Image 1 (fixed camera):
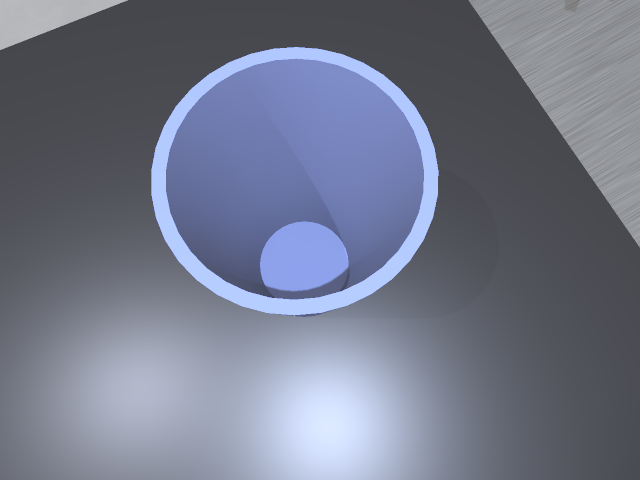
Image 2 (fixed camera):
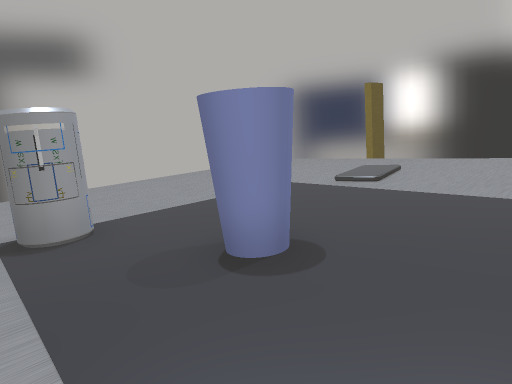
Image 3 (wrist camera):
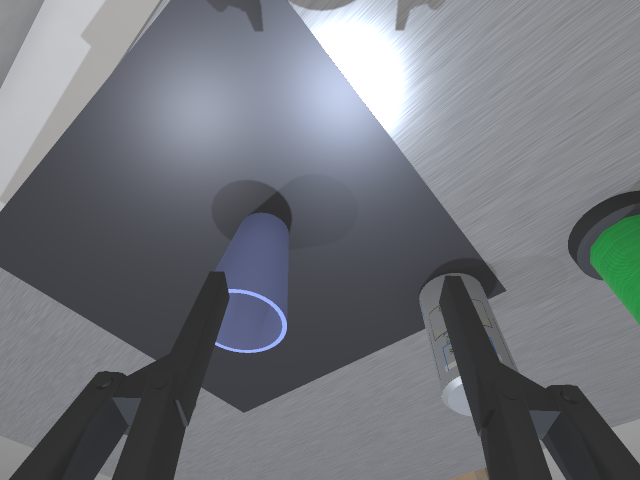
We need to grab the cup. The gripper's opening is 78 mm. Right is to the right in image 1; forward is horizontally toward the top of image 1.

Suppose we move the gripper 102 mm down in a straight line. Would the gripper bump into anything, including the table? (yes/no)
no
